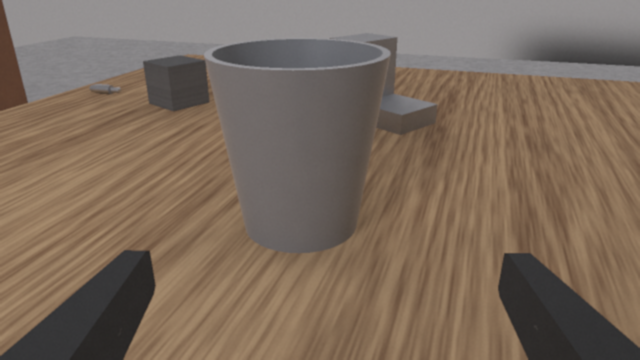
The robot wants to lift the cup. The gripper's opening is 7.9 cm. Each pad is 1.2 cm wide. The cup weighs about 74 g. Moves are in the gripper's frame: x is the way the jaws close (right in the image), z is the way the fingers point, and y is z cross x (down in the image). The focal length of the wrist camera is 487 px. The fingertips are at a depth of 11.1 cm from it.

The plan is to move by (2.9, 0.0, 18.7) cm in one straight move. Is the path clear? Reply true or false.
false
